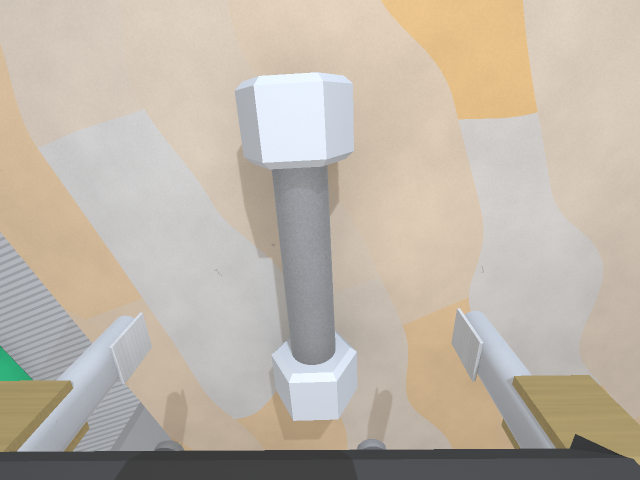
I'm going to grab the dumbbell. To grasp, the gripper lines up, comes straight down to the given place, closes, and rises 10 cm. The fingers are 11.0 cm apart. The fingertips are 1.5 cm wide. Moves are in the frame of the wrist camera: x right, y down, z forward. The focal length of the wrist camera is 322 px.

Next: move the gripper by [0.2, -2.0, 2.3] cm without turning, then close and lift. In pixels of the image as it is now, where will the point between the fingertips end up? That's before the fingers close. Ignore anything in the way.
[306, 268]

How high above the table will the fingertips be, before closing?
3.7 cm

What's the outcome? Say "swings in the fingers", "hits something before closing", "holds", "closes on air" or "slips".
closes on air
